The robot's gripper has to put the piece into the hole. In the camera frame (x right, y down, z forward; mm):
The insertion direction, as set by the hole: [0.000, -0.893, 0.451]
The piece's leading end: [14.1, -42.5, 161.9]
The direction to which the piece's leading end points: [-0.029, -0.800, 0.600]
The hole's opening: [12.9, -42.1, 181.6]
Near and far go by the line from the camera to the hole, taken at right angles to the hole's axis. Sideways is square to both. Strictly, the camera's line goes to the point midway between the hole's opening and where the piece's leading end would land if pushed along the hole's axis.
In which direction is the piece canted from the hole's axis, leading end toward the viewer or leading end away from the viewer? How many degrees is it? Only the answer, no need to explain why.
10 degrees away
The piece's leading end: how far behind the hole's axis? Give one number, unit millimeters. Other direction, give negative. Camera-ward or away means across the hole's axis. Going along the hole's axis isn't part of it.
-18
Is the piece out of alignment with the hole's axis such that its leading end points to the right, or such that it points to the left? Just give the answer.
left
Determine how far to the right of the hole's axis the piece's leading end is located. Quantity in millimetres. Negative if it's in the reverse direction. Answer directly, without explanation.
3
